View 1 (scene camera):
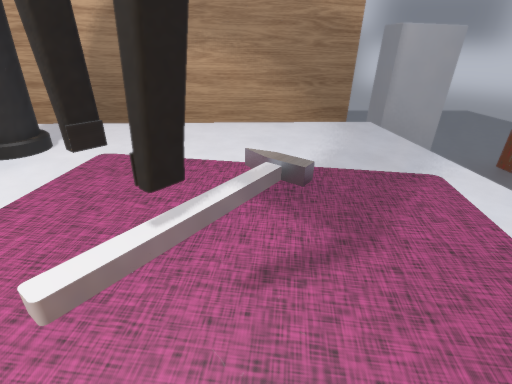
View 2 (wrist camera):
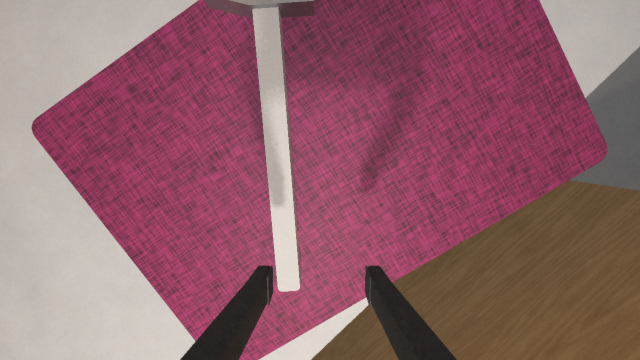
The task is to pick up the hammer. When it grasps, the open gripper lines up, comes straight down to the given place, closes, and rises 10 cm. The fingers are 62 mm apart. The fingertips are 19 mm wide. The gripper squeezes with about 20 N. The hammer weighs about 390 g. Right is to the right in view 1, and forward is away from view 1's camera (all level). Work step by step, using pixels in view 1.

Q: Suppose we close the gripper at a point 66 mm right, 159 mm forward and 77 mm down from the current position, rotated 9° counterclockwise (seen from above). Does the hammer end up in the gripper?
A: Open fingertips: [228, 172] and [275, 184]
Their height above the table: 11 mm
Way in: clear.
The fingers overlap it by 7 mm from their tips.
Width at the pads: 24 mm
Once gripped, the pads press on it head-on.
Weight: about 390 g
Center of mass: [271, 171], 27 mm horizontally from the middle of where it's gripped
The pads can hold that.
Answer: Yes.
